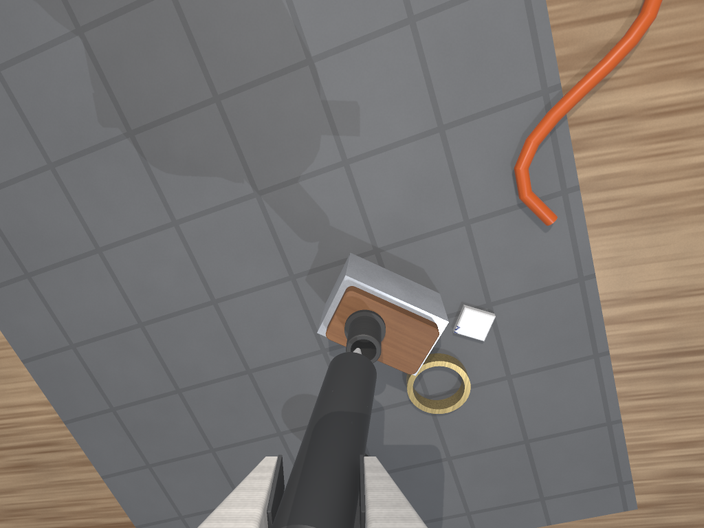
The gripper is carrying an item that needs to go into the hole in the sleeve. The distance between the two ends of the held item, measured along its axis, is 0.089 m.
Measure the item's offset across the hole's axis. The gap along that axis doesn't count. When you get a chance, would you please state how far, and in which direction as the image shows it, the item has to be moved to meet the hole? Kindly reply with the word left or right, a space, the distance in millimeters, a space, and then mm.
right 2.2 mm

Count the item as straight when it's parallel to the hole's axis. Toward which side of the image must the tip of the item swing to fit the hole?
Left

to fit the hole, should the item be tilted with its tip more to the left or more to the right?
left

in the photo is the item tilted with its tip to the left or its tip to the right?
right

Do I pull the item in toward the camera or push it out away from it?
Push it out away from the camera, 1.9 mm.

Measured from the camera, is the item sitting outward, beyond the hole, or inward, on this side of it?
Inward
